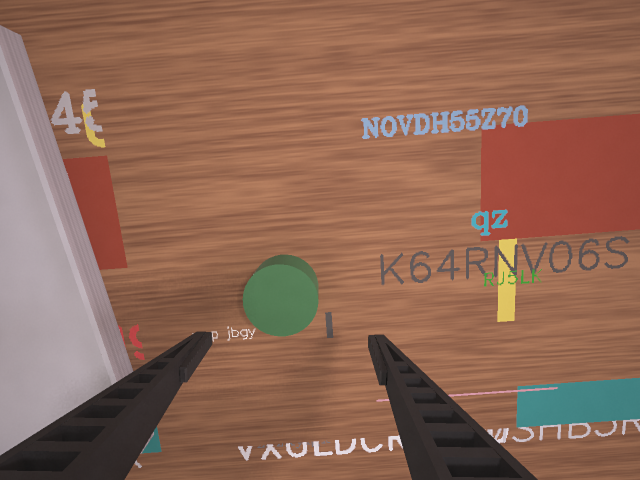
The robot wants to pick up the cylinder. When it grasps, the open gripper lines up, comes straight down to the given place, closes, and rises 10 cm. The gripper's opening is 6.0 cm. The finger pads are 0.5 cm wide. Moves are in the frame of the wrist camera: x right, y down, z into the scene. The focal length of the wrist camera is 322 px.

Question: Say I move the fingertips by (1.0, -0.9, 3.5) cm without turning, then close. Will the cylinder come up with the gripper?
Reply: No.

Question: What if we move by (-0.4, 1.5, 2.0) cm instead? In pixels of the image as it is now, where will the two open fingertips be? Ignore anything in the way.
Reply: (219, 358) and (352, 360)

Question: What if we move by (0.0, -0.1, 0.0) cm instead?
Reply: (212, 334) and (367, 337)

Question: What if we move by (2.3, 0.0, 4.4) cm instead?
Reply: (284, 312) and (398, 314)

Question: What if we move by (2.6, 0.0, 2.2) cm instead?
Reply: (285, 323) and (417, 325)
